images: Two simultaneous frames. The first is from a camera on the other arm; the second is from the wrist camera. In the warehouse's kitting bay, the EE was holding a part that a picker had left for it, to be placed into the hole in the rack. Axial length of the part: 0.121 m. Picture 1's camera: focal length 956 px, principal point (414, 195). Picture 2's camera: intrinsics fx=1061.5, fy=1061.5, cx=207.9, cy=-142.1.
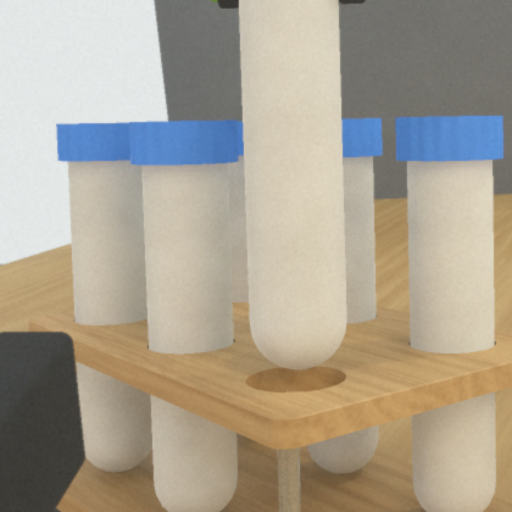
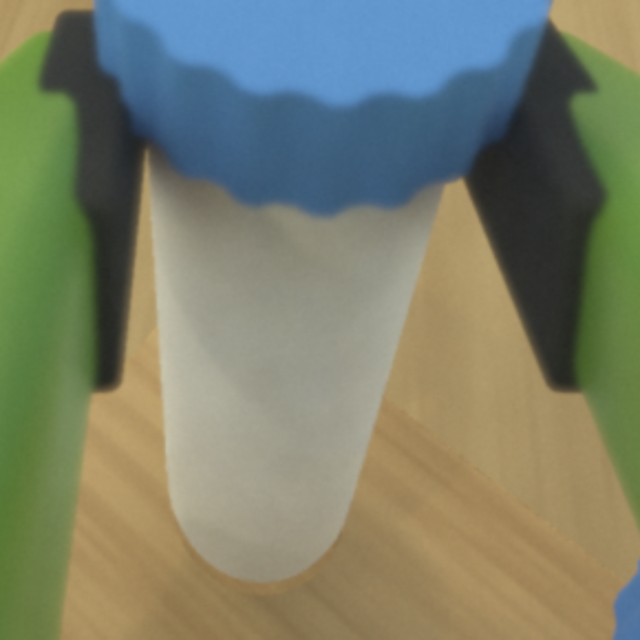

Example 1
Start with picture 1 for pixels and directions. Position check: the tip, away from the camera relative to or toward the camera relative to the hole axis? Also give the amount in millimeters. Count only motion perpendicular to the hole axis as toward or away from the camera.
away, 1.8 mm
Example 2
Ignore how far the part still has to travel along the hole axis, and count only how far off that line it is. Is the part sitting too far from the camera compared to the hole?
Yes
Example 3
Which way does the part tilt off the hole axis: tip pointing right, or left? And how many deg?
0°
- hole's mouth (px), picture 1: (296, 378)
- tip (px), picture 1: (300, 367)
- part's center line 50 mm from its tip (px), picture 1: (294, 175)
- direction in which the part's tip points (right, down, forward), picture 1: [0.02, 1.00, 0.07]
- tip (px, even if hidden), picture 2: (256, 500)
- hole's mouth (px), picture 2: (258, 490)
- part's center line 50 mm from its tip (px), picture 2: (272, 354)
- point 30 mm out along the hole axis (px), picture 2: (266, 410)
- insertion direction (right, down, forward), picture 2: [0.00, 0.74, 0.67]
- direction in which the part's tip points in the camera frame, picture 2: [-0.01, 0.74, 0.68]
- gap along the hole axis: 2.4 mm
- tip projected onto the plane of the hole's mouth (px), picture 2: (256, 505)
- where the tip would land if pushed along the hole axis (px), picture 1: (300, 376)
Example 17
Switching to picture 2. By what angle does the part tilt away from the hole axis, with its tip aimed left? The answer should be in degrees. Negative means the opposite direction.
0
